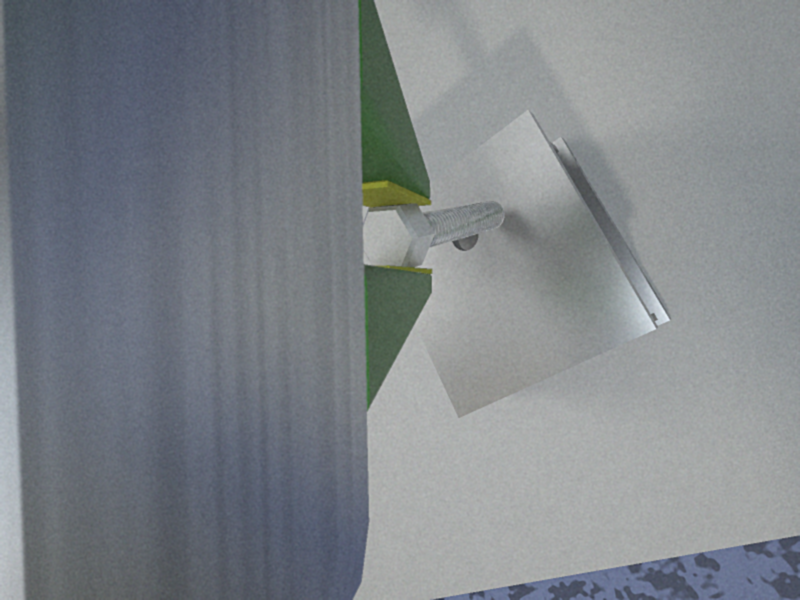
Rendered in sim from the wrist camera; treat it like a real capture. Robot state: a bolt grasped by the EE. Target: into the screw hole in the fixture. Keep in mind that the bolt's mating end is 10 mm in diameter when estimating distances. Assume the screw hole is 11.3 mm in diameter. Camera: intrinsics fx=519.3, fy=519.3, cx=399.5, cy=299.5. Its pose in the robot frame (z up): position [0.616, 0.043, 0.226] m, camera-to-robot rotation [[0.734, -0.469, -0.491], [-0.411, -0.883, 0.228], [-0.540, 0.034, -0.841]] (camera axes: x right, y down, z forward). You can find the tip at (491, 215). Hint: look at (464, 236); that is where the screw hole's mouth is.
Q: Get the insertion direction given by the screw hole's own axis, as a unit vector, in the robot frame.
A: [0.00, 0.00, -1.00]

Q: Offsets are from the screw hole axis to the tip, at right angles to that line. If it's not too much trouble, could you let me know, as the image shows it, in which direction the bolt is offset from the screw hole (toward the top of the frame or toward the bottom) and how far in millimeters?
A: Toward the top of the frame, 9.3 mm

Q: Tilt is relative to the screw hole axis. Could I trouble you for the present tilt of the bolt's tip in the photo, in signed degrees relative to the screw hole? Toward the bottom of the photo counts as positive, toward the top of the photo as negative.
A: -10°

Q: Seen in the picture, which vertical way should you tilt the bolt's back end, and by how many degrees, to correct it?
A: Up, 10°

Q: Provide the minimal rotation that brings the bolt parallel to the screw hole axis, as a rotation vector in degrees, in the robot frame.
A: [-10, 5, 0]

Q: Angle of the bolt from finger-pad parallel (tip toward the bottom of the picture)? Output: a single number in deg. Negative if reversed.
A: -11

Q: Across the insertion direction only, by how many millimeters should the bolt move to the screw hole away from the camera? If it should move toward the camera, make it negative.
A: +12.5 mm

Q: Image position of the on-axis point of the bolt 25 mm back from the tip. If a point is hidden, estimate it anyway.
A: (460, 222)

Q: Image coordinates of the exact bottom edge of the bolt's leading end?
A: (489, 228)

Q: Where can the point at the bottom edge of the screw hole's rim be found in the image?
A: (461, 250)

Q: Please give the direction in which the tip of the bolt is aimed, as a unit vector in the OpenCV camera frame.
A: [0.53, -0.22, 0.82]

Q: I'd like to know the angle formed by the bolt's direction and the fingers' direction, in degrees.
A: 15

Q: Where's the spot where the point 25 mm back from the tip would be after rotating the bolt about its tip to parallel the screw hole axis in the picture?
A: (460, 206)

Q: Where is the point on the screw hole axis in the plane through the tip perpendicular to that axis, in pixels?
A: (454, 234)

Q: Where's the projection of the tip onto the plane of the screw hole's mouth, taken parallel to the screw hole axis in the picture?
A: (500, 217)
